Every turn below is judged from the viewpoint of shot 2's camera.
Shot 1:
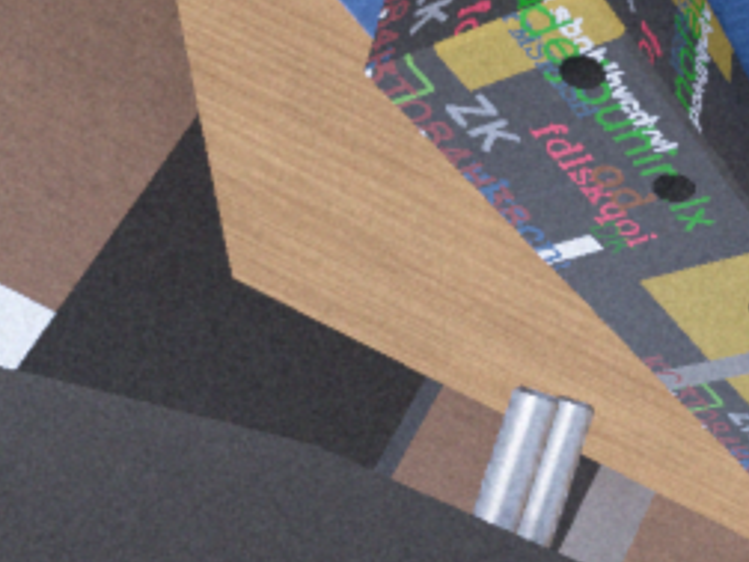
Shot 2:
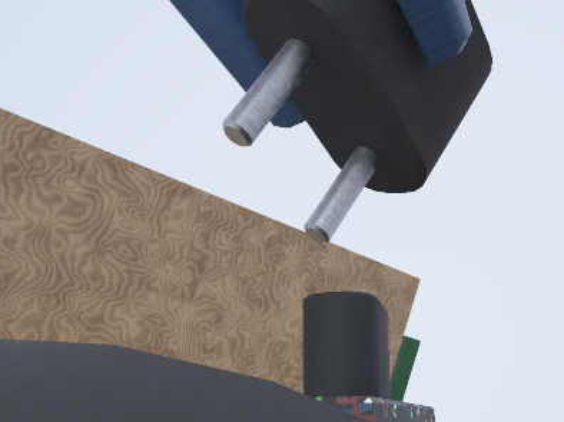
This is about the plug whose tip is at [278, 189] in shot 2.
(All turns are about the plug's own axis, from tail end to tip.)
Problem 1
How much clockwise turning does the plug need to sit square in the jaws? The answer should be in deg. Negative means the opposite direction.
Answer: -4
